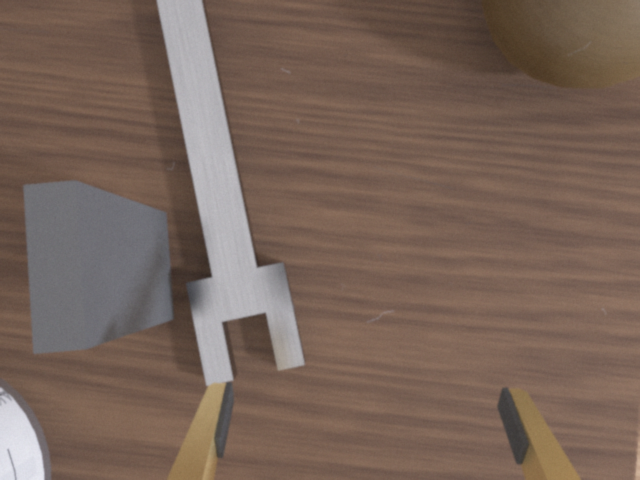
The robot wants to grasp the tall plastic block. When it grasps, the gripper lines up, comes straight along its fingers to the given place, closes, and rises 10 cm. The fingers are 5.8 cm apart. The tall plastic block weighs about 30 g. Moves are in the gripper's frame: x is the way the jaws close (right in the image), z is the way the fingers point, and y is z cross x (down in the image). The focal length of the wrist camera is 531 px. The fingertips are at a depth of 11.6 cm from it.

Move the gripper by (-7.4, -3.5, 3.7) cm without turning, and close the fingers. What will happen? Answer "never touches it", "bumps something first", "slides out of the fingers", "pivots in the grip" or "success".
success

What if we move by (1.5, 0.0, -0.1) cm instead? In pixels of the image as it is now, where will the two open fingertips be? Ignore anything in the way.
(300, 395) and (567, 401)

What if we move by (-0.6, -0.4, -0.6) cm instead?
(198, 400) and (481, 405)
